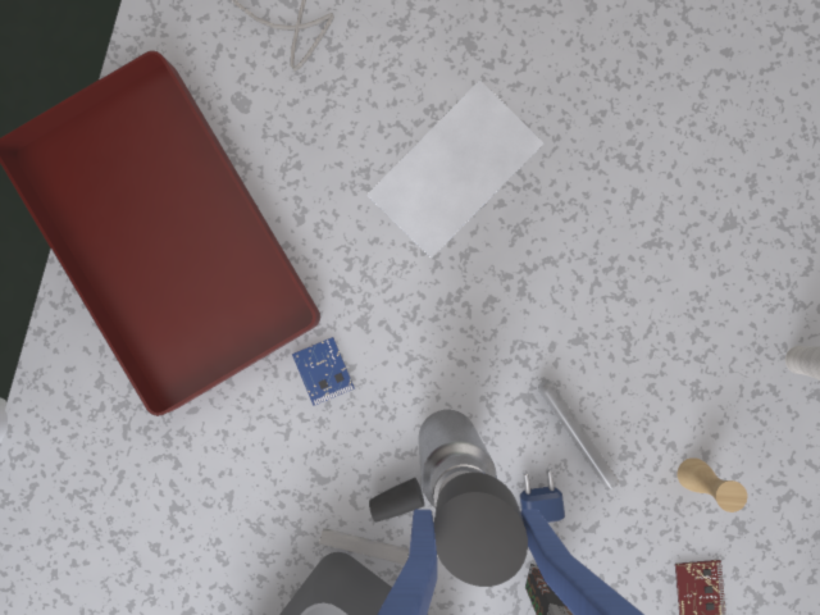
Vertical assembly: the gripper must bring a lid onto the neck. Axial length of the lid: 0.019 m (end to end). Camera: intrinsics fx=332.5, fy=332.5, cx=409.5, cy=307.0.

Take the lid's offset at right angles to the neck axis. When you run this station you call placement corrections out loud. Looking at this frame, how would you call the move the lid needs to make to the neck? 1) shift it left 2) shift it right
1

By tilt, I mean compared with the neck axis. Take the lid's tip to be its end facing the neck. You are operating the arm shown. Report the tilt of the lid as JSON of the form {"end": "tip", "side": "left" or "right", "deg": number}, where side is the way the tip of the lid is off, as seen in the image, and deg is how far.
{"end": "tip", "side": "right", "deg": 8}

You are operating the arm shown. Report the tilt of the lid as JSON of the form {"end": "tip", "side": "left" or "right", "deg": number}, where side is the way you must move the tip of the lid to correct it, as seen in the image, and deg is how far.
{"end": "tip", "side": "left", "deg": 8}

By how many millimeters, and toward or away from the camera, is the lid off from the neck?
7 mm toward the camera.

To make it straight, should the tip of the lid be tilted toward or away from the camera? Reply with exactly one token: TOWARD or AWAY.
TOWARD

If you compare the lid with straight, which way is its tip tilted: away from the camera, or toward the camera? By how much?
Away from the camera, 3 degrees

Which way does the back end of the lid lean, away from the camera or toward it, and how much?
Toward the camera, 3 degrees.
